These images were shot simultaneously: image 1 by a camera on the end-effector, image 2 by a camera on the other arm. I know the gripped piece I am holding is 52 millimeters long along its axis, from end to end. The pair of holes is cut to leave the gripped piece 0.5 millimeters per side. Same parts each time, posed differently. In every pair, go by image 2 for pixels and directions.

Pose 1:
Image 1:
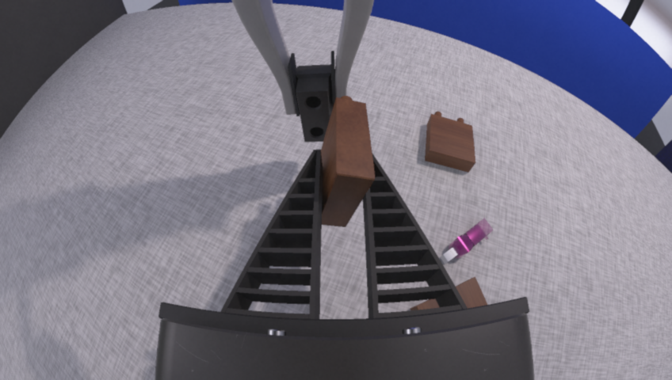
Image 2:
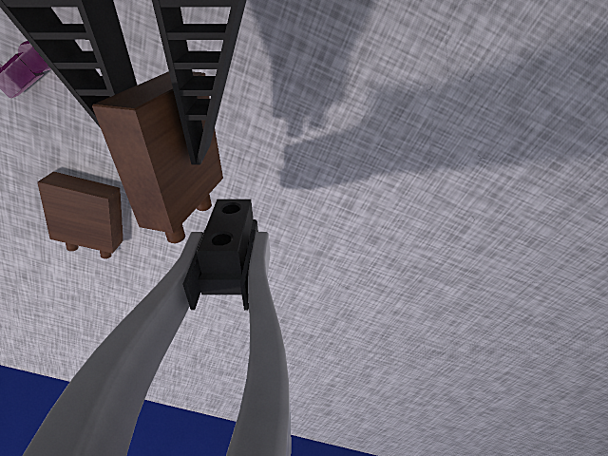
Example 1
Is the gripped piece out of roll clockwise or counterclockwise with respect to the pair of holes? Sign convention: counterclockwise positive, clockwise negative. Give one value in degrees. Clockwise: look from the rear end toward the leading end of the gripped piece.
-15

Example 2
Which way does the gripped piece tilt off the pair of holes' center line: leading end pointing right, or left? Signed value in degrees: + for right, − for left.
0

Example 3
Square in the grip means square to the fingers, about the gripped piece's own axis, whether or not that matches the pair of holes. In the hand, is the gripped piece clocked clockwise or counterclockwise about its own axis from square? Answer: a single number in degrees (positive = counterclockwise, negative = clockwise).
-15

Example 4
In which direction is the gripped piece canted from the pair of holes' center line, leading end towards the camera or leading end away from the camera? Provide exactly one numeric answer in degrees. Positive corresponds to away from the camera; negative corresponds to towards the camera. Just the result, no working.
2

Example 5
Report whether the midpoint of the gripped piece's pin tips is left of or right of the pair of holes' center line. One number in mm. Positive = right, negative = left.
-13.5
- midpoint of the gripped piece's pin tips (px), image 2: (191, 222)
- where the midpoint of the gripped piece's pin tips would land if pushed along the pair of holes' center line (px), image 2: (192, 226)

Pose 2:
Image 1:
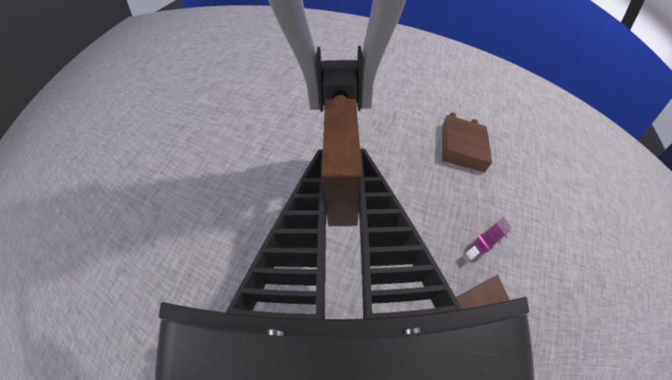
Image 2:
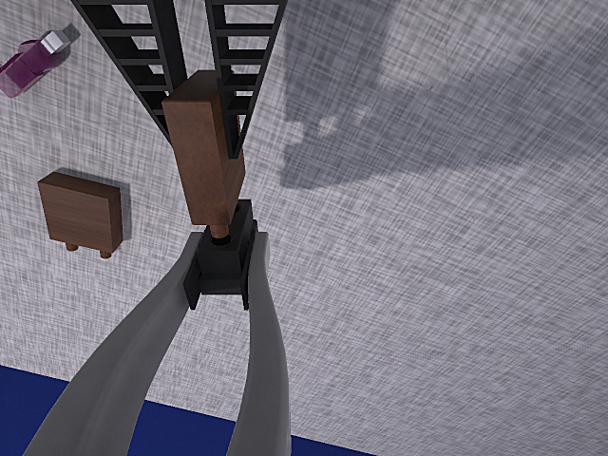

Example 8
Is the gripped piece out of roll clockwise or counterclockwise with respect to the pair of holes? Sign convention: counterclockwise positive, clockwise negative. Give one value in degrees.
0

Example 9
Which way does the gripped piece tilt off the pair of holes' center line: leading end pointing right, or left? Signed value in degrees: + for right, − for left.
0

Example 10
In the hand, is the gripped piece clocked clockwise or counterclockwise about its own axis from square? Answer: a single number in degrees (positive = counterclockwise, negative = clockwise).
0

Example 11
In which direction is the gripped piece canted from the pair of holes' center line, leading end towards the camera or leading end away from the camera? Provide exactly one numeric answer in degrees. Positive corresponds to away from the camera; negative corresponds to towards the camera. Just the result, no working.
0

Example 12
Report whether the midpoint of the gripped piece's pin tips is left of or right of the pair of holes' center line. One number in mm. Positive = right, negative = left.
0.0

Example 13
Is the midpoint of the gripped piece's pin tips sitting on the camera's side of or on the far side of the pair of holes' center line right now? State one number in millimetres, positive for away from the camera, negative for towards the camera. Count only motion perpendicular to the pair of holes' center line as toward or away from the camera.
0.0
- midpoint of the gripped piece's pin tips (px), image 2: (225, 218)
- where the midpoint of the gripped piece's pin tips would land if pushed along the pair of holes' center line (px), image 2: (226, 222)

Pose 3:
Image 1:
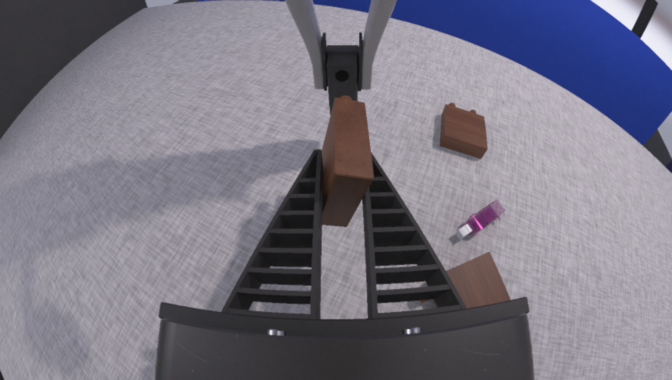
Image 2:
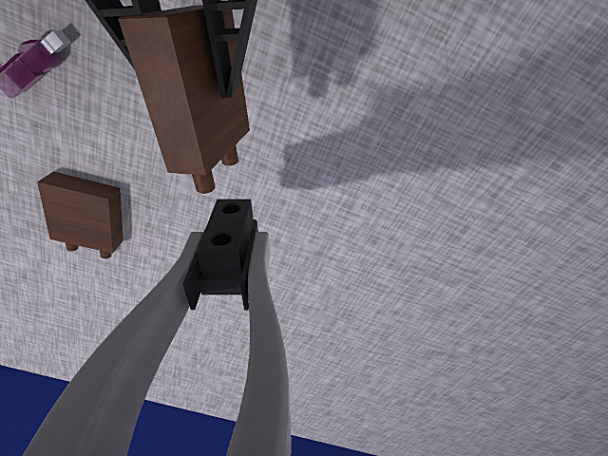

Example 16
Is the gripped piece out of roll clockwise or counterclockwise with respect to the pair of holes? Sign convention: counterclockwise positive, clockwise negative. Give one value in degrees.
-13

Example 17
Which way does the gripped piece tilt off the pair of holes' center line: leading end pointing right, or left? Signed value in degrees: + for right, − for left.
3

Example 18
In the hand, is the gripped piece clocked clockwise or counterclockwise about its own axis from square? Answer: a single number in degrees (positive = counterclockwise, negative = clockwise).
-13

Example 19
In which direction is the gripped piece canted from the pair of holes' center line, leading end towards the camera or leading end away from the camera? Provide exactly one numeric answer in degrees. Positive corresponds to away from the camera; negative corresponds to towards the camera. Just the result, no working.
-1

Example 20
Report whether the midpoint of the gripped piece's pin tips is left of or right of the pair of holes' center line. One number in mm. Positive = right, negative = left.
0.3

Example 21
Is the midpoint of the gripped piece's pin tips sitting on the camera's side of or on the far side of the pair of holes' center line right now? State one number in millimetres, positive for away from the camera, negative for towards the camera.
-0.2
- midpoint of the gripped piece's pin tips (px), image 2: (219, 175)
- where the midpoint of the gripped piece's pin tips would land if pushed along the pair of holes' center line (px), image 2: (227, 222)

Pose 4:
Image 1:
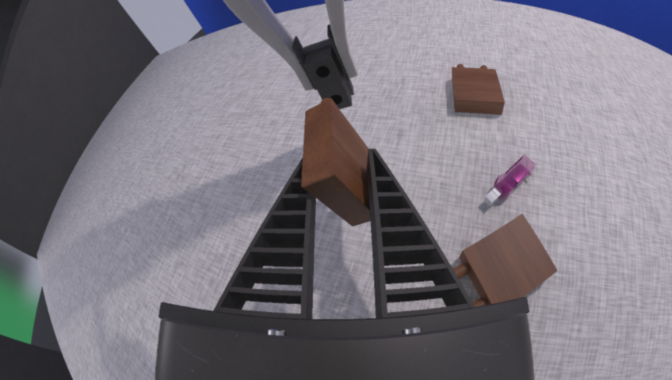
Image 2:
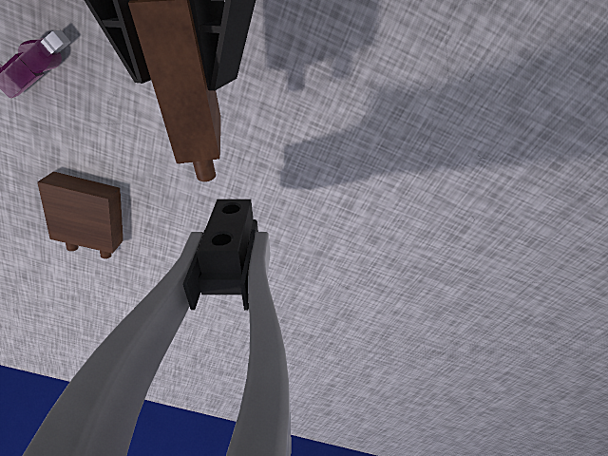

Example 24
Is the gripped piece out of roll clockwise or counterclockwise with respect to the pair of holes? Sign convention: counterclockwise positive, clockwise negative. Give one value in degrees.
11

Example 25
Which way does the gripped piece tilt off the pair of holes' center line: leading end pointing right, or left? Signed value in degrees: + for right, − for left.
2

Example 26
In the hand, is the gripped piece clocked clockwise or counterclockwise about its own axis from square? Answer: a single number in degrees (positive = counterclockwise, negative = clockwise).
29

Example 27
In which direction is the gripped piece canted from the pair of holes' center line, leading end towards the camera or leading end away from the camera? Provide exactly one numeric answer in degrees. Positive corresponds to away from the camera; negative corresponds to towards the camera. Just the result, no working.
0

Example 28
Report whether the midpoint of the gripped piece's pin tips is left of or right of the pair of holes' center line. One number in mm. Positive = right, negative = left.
-3.0

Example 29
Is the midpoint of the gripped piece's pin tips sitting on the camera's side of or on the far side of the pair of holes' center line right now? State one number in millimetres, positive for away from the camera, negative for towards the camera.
3.5
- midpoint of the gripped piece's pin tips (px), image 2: (208, 164)
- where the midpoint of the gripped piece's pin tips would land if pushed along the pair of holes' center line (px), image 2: (218, 218)

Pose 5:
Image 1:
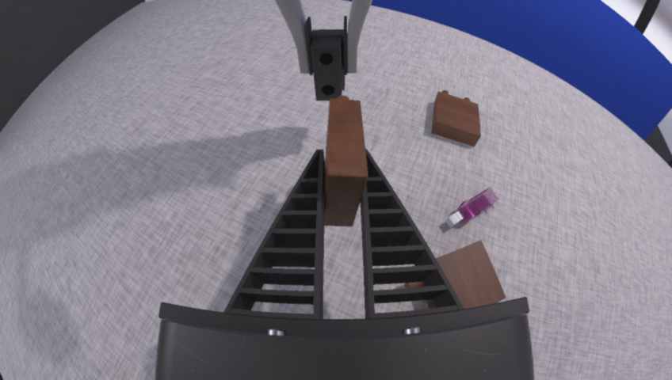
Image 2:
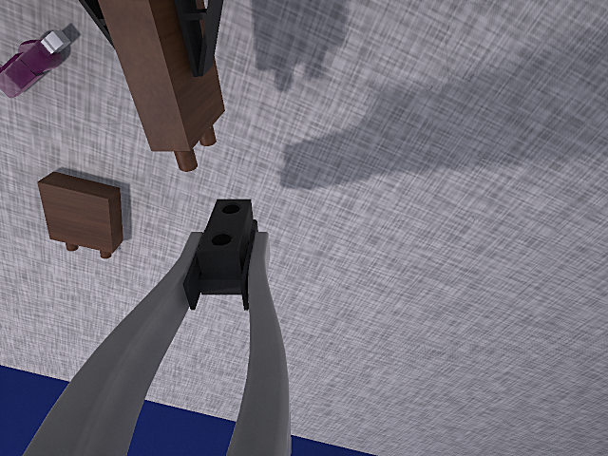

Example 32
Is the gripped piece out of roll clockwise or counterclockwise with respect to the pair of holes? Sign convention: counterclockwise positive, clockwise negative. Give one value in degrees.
-6

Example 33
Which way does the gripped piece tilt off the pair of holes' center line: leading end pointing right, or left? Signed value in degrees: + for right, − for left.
3

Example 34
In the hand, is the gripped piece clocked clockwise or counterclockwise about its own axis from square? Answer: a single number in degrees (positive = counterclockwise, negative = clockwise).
-6

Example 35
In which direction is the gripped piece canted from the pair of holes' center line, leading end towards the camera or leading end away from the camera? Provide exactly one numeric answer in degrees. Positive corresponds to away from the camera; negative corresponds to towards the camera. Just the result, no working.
0

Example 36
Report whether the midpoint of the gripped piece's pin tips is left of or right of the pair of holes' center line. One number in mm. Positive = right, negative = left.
-5.6

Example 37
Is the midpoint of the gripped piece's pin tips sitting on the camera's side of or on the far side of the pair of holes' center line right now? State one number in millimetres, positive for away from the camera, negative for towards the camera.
10.1
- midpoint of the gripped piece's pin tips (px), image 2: (199, 155)
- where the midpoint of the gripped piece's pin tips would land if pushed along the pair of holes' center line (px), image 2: (210, 211)
